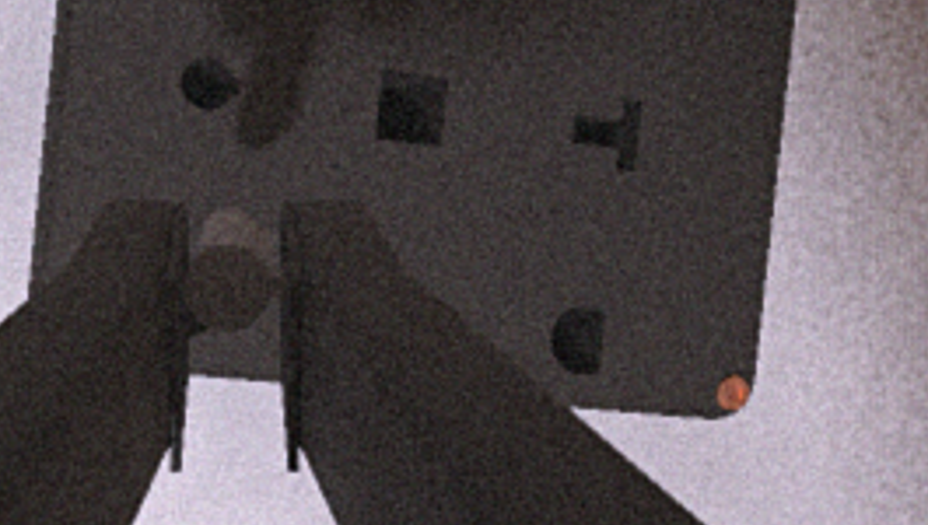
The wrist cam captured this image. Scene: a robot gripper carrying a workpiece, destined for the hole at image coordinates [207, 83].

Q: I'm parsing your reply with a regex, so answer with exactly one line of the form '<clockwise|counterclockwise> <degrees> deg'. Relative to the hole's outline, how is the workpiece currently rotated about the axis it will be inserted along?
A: counterclockwise 6.2 deg
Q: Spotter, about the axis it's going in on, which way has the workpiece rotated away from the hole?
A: Counterclockwise
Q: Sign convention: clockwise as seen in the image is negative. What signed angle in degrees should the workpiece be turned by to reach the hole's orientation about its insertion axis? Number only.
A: -6.2
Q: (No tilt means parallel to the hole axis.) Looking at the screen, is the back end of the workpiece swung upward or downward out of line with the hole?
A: downward
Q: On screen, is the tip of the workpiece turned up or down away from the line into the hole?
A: up
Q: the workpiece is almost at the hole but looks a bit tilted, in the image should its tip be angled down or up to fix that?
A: its tip should be angled down.
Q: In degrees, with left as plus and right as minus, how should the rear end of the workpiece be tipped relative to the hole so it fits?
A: -10.0°
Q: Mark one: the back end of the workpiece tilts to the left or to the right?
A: left
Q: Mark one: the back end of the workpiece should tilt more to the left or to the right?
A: right
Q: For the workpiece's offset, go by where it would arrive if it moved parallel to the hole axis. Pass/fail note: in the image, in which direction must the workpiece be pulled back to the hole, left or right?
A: Right
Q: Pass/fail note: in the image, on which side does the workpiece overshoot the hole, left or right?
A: Left
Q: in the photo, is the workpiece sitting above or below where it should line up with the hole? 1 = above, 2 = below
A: 2
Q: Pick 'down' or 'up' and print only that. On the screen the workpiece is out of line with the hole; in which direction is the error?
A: down
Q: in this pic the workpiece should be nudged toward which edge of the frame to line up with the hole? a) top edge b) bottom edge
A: a
